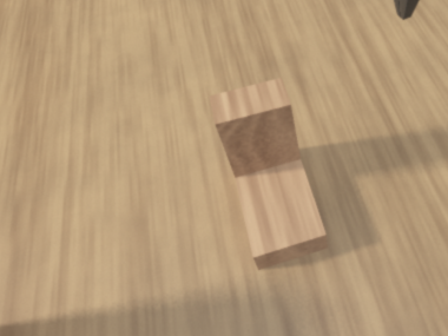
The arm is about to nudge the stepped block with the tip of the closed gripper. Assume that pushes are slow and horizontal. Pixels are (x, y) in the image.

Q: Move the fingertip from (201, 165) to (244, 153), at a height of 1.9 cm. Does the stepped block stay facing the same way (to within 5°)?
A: No.

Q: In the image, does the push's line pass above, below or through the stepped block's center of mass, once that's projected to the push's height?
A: Above it

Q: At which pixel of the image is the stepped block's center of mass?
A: (267, 166)

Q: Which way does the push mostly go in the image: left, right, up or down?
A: right
